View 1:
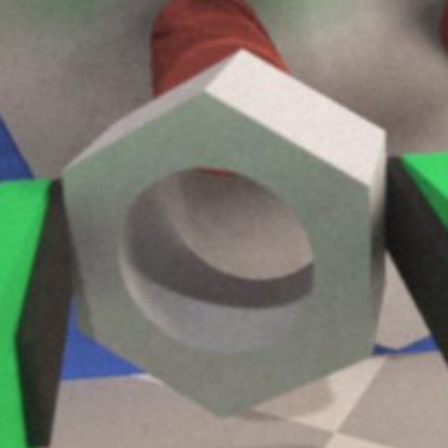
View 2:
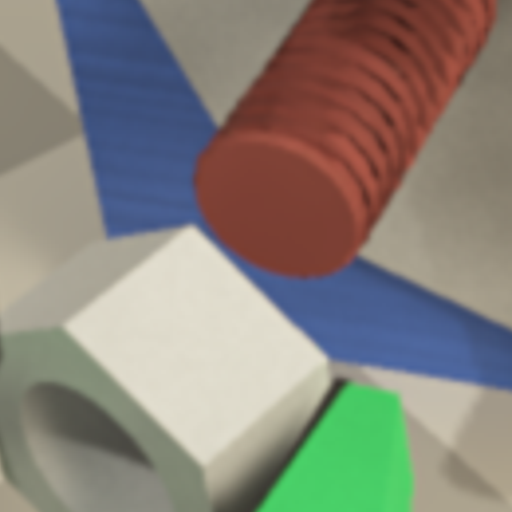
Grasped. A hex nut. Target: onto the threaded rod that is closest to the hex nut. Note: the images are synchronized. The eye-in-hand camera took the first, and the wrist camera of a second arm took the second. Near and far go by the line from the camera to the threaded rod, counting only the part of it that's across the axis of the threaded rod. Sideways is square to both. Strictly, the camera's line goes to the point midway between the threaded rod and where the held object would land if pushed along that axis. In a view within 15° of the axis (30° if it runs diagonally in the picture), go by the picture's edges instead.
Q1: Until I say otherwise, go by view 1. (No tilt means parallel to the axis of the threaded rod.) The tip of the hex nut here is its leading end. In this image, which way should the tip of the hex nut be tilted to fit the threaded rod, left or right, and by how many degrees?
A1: Left, 18 degrees
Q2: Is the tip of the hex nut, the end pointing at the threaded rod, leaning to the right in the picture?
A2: Yes
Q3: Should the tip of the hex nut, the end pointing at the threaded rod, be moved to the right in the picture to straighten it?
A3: No
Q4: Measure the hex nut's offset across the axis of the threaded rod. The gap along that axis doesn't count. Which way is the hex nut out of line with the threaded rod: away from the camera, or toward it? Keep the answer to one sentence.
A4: It is out of line away from the camera.
